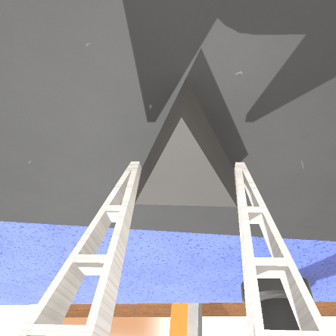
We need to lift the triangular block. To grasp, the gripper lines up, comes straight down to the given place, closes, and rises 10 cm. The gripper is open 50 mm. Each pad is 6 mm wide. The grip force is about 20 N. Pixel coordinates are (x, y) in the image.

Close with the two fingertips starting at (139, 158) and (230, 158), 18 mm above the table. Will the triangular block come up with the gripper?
Yes
